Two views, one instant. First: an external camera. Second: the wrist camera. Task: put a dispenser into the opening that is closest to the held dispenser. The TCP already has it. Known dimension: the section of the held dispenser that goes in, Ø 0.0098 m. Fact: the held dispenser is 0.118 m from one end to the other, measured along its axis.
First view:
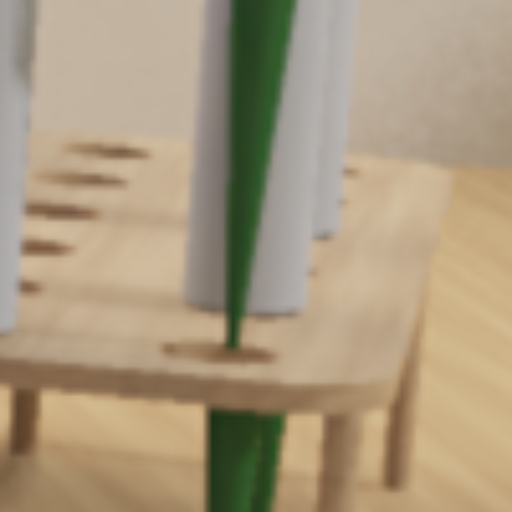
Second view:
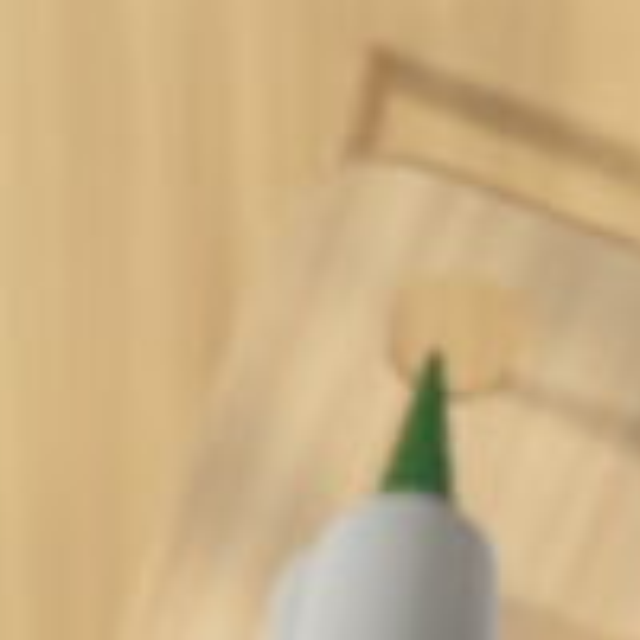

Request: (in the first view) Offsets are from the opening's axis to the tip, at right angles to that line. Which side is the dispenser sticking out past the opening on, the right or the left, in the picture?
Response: right
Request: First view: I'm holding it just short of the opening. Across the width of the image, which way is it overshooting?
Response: To the right.
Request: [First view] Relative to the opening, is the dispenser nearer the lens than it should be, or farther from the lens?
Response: Farther
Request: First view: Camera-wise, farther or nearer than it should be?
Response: Farther
